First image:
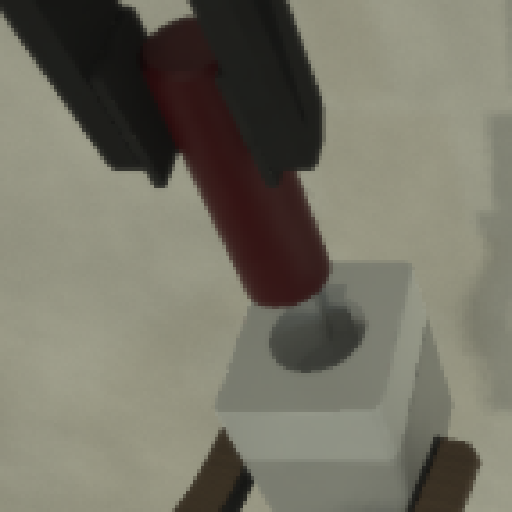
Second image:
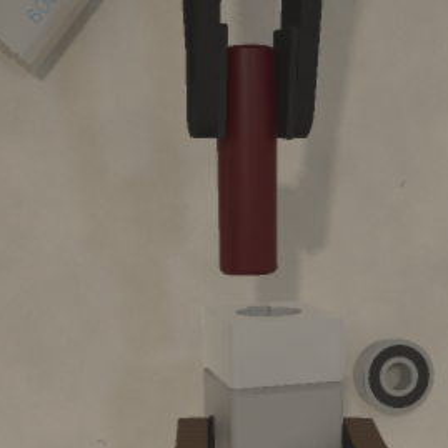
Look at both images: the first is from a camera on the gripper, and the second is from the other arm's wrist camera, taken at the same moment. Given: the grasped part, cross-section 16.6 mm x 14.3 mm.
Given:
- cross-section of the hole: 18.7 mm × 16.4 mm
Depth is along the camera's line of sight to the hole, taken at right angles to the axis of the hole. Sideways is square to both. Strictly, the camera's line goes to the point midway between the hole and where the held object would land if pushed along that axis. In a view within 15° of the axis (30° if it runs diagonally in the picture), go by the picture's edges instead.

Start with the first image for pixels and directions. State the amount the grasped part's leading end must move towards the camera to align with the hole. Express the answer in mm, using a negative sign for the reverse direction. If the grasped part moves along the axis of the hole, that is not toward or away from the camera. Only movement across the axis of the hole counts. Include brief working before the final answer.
The first image: tip at [289, 277], hole at [318, 332]
The second image: tip at [248, 273], hole at [268, 311]
Let g be the gap along the axis, d the offset away from the first image's camera, and s the offset to the right in the first image
s ≈ -0.8 mm
In the first image it looks 10.4 mm out along the axis: 0.64 g + 0.77 d = 10.4
In the second image it looks 9.5 mm out along the axis: 0.99 g + 0.1 d + 0.1 s = 9.5
Solving: g = 9.1 mm, d = 6.0 mm
Answer: 6.0
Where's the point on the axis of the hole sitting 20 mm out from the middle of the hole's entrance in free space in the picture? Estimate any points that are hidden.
[287, 258]
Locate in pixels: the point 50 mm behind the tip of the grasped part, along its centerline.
[193, 50]
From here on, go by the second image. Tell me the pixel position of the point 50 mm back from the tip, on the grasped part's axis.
[245, 55]
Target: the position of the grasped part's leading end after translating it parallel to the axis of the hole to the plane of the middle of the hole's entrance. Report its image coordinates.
[249, 309]
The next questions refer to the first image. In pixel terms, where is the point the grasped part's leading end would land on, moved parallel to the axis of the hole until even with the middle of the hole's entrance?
[303, 310]
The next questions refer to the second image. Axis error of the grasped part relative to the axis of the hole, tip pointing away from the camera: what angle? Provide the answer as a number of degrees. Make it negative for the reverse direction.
0
